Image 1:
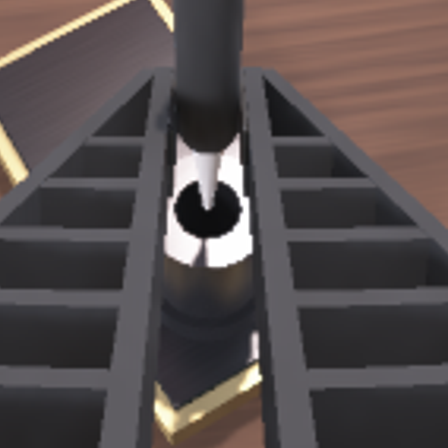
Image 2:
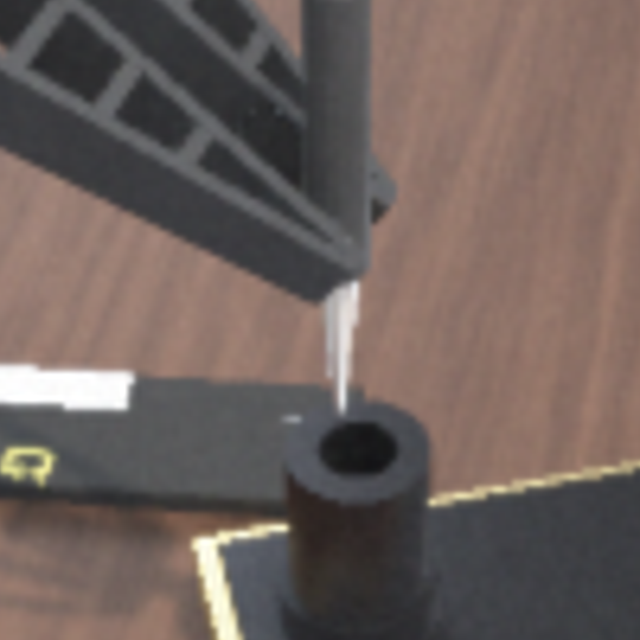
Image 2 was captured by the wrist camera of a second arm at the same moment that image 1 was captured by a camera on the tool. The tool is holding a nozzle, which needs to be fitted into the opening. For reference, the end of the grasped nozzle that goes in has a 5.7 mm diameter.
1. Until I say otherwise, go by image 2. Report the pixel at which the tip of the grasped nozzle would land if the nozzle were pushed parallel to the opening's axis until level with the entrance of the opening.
[339, 445]
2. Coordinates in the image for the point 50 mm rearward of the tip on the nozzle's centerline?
[337, 122]
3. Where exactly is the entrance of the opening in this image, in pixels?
[358, 449]
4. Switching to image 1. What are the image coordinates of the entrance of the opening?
[208, 208]
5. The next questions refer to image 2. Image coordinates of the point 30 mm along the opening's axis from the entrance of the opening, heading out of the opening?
[358, 292]
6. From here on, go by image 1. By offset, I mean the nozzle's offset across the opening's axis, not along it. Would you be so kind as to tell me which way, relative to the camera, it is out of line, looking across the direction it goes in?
Toward the camera
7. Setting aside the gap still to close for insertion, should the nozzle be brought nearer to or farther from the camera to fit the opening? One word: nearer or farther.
farther
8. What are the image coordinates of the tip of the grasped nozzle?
[208, 206]
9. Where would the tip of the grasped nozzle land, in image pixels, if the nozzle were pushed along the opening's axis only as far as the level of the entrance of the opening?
[208, 224]
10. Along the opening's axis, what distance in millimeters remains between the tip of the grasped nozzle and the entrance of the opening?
7.1 mm
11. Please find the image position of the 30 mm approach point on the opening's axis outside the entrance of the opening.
[208, 123]
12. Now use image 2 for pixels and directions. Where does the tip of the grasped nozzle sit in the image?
[339, 409]
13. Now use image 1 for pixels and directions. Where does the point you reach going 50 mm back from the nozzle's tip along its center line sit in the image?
[208, 38]
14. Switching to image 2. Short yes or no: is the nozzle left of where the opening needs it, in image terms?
Yes
